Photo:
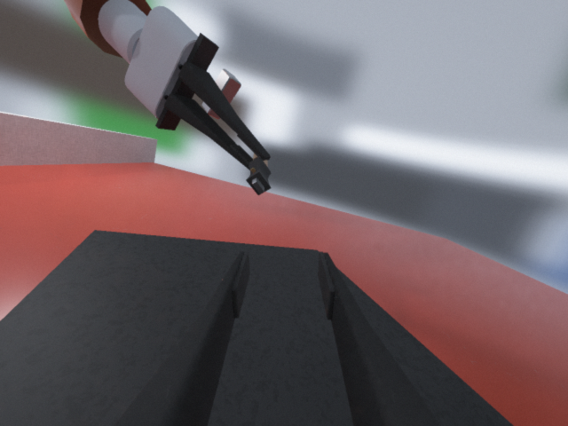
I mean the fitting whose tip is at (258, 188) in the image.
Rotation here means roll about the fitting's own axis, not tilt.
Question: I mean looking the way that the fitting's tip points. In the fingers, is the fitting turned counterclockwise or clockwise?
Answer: counterclockwise

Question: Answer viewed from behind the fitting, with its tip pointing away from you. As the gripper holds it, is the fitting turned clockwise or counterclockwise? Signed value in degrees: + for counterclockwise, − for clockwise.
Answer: 18.9
